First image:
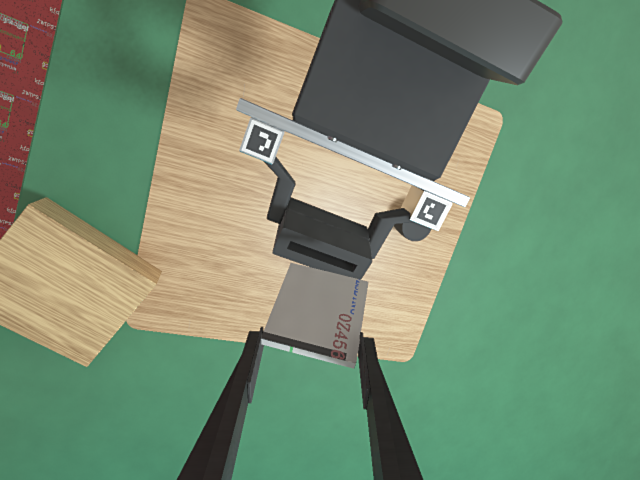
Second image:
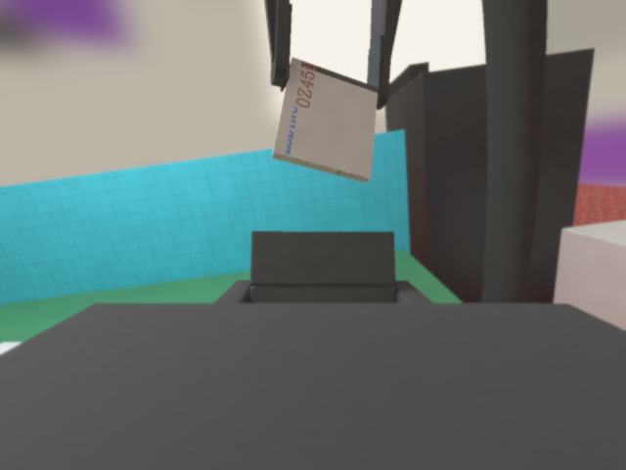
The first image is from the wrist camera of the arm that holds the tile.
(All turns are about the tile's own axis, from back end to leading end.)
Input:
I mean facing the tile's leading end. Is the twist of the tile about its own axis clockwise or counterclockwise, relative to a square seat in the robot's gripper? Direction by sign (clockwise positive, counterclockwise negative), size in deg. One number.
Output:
-5
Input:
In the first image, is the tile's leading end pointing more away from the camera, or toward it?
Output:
Away
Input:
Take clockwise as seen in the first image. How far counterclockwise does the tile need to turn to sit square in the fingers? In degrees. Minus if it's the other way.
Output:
5
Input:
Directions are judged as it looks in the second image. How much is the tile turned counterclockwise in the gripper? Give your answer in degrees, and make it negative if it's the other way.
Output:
5
